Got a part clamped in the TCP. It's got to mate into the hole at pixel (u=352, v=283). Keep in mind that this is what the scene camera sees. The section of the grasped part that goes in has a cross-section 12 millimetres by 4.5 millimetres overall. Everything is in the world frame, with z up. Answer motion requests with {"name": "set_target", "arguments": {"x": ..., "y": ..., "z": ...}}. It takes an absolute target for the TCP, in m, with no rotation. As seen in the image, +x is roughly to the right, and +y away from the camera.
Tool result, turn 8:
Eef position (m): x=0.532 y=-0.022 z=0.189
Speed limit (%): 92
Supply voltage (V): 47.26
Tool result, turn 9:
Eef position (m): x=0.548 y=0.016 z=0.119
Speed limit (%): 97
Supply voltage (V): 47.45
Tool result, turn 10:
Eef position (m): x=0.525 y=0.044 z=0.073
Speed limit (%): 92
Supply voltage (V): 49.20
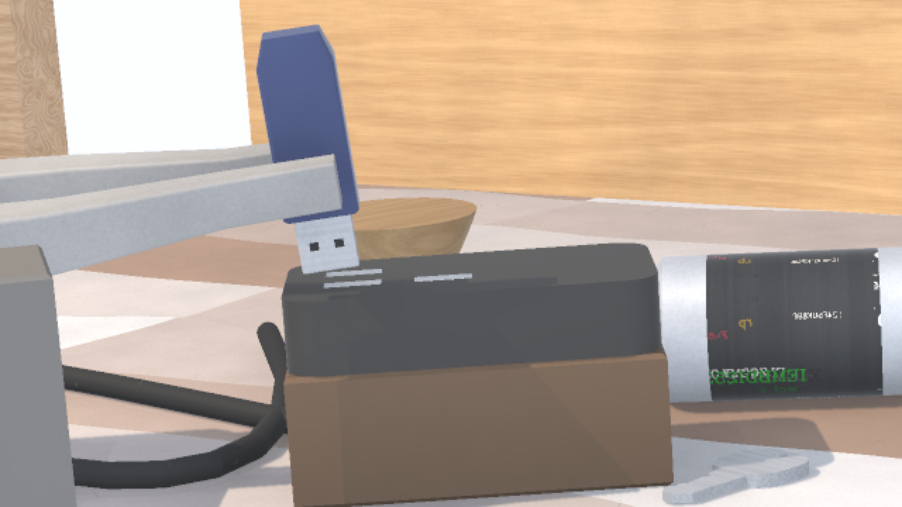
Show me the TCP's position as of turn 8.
x=0.532 y=-0.022 z=0.189
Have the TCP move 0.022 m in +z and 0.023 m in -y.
{"name": "set_target", "arguments": {"x": 0.525, "y": 0.021, "z": 0.095}}
